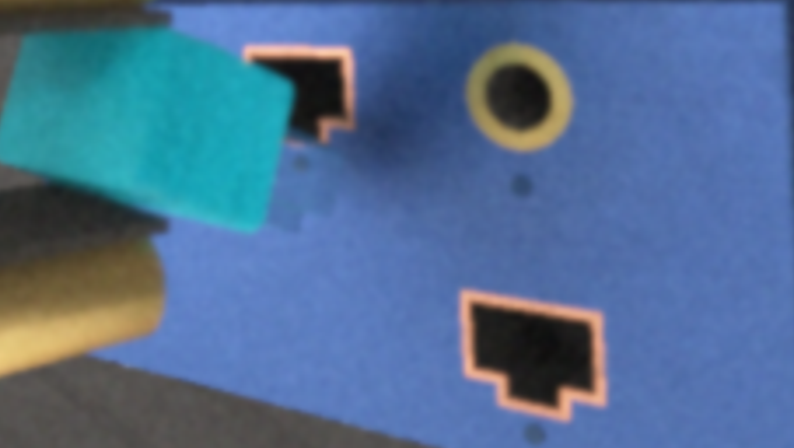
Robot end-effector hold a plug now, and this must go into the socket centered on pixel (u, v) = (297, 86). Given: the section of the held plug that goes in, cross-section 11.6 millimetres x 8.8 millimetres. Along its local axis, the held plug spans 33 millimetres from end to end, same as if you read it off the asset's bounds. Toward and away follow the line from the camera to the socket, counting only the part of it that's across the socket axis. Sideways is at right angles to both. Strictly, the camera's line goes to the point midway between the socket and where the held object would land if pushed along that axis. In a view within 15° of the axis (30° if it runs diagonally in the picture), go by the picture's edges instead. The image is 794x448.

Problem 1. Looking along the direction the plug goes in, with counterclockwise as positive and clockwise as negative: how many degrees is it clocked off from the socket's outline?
-4°
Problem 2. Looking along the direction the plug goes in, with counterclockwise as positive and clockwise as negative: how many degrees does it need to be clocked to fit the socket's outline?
4°
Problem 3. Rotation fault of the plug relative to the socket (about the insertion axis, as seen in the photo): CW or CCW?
CW
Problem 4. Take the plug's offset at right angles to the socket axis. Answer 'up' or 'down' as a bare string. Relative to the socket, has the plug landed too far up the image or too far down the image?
down
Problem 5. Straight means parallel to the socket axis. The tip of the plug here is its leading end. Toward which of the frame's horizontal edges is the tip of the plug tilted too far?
Toward the bottom edge
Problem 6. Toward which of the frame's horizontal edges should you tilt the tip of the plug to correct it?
Toward the top edge
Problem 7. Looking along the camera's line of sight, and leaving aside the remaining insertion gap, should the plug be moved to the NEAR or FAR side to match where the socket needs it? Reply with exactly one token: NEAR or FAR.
FAR
